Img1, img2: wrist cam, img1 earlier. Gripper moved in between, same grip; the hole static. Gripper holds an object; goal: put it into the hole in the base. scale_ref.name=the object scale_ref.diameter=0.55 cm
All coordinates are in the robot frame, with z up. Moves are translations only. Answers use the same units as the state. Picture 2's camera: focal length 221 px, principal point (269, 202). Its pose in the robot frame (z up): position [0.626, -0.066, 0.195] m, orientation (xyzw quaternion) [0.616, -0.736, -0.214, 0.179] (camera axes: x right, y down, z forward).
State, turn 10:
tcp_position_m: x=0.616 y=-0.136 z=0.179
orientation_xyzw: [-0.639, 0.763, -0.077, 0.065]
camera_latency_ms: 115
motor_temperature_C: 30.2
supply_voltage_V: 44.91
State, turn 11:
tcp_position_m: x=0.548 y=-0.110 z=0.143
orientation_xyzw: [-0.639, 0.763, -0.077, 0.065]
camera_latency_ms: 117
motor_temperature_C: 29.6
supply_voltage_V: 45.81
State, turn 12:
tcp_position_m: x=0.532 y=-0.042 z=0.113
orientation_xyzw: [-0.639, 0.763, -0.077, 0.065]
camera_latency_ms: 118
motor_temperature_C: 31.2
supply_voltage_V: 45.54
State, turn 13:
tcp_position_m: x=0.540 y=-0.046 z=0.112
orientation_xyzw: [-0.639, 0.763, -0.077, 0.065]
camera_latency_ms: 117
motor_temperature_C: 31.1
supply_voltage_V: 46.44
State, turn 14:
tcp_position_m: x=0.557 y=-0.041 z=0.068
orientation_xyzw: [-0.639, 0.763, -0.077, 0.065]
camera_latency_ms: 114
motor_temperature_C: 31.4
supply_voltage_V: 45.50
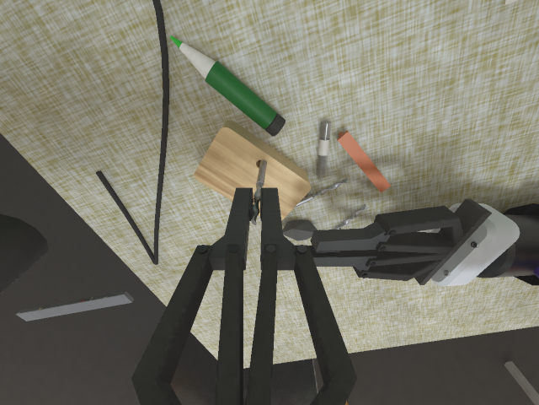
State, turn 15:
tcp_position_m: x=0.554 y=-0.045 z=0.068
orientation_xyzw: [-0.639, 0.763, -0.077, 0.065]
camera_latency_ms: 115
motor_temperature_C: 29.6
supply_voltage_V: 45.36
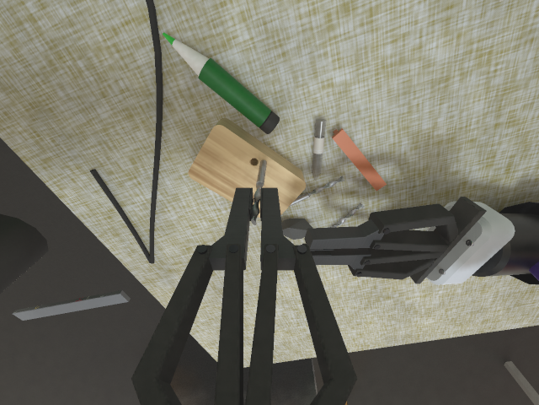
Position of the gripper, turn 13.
x=0.540 y=-0.046 z=0.112
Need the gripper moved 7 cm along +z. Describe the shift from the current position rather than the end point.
x=0.000 y=0.000 z=0.070
